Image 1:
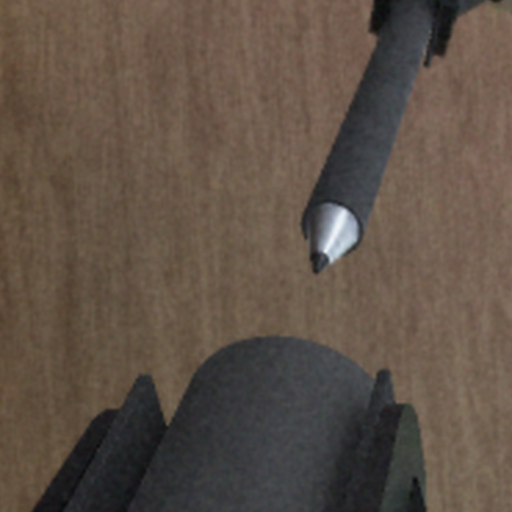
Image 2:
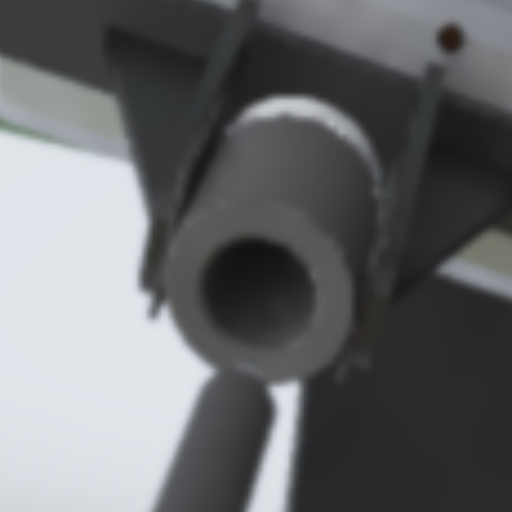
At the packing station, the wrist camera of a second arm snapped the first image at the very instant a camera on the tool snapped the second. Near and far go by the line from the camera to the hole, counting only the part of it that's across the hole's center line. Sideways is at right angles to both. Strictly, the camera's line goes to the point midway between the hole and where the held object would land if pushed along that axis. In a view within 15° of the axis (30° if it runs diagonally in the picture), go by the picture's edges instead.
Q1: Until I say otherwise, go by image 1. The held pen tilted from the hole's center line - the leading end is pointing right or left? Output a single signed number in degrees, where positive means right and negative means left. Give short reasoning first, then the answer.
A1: Leading end at (315, 271)
50 mm back along its center line: (369, 131)
If it were straight, that would be at (368, 133)
The difference has a component of 0.1 px right
At about 5.98 px/mm, that's 0.1 / 5.98 = 0.0 mm
Its rear end leans asin(0.0 / 50) = 0° that way
Answer: 0
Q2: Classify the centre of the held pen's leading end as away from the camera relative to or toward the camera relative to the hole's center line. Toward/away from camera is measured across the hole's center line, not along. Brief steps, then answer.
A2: Image 1: leading end at (315, 271), hole at (292, 425)
Image 2: leading end at (252, 364), hole at (259, 296)
Let g be the gap along the axis, d the offset away from image 1's camera, and s the offset to the right in image 1
s ≈ -3.8 mm
In image 1 it looks 21.6 mm out along the axis: 0.61 g - 0.79 d - 0.02 s = 21.6
In image 2 it looks 7.6 mm out along the axis: 0.37 g + 0.8 d + 0.47 s = 7.6
Solving: g = 31.6 mm, d = -2.9 mm
Answer: Toward
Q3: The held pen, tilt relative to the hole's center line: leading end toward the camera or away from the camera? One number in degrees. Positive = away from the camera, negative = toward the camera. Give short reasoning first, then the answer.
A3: Leading end at (315, 271)
50 mm back along its center line: (369, 131)
If it were straight, that would be at (368, 133)
The difference has a component of 2.8 px toward the camera
At about 5.37 px/mm, that's 2.8 / 5.37 = 0.5 mm
Its rear end leans asin(0.5 / 50) = 1° that way, so its leading end points away from the camera
Answer: 1
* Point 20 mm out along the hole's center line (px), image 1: (321, 339)
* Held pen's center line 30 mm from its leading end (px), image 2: (215, 469)
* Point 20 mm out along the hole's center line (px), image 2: (239, 353)
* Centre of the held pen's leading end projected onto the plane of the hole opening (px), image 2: (283, 272)
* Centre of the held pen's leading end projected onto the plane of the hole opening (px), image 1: (268, 396)
